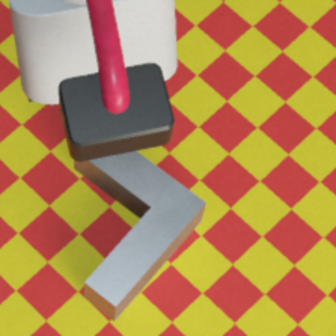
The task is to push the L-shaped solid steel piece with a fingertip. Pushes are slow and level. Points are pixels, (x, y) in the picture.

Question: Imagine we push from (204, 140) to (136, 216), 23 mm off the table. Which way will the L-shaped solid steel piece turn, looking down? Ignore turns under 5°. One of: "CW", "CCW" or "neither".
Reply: neither
